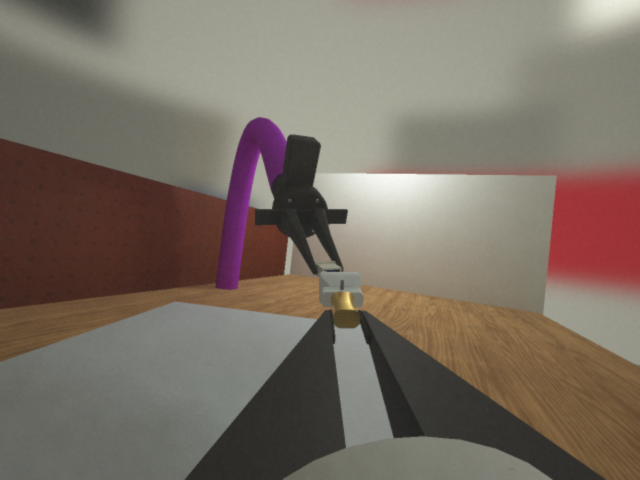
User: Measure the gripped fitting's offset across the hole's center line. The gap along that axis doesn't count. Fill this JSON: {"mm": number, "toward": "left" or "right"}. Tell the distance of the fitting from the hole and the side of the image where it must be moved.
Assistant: {"mm": 2.6, "toward": "left"}
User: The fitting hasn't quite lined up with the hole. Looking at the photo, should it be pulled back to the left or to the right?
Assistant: It should be pulled back to the left.
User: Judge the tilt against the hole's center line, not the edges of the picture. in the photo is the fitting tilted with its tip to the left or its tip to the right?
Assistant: right
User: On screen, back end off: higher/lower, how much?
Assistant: Lower, 2°
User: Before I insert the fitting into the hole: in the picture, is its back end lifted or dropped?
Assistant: Dropped
